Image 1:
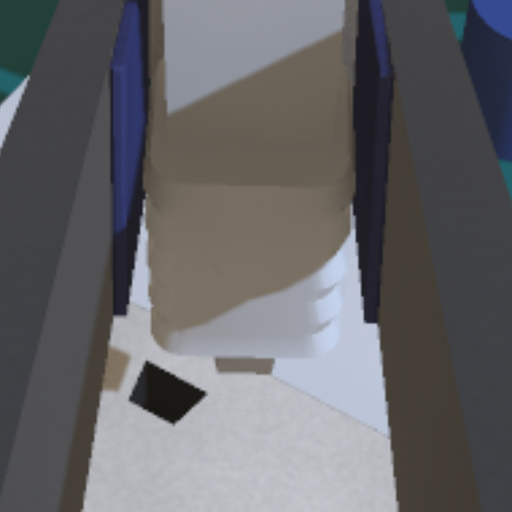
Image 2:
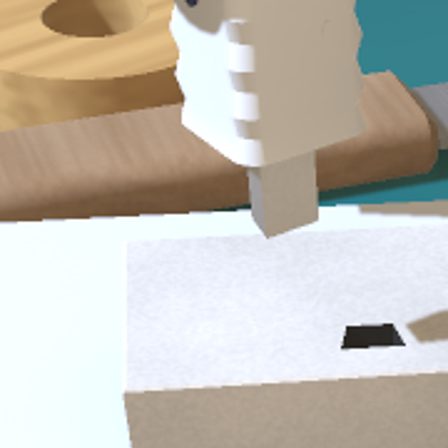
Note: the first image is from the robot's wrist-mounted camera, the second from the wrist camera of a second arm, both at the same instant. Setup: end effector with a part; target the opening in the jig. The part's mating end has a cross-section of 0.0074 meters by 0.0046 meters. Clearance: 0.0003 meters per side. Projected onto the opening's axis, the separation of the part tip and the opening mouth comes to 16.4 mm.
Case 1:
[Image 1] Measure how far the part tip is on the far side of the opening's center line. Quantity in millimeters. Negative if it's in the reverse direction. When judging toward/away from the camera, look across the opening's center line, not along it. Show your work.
Image 1: tip at [244, 354], opening at [164, 394]
Image 2: tip at [282, 222], opening at [371, 336]
Let g be the gap along the axis, d the offset away from image 1's camera, and s the offset to the right in image 1
s ≈ 8.5 mm
In image 1 it looks 3.4 mm out along the axis: 0.51 g + 0.86 d - 0.04 s = 3.4
In image 2 it looks 13.5 mm out along the axis: 0.85 g - 0.43 d - 0.32 s = 13.5
Solving: g = 16.4 mm, d = -5.4 mm
So: -5.4

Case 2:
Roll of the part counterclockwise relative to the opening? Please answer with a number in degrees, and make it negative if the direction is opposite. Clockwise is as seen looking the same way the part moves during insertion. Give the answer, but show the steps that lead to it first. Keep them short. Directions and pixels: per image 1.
Across its tip, its midline runs from [208, 353] to [280, 355]
Matched to the opening, that would run from [214, 338] to [276, 370]
So it's rolled about 30° counterclockwise
So: 30
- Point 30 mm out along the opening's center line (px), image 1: [156, 231]
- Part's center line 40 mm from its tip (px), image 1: [251, 88]
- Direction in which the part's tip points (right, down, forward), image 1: [-0.03, 0.68, 0.73]
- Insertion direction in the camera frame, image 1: [-0.03, 0.68, 0.73]
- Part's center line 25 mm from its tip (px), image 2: [265, 16]
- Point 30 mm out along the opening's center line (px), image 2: [360, 110]
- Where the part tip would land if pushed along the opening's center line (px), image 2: [291, 341]
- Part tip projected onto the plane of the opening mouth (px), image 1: [242, 436]

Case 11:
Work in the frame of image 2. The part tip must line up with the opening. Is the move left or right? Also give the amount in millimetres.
Right, 10.0 mm

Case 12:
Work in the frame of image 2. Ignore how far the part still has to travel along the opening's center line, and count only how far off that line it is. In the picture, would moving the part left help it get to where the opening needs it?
No
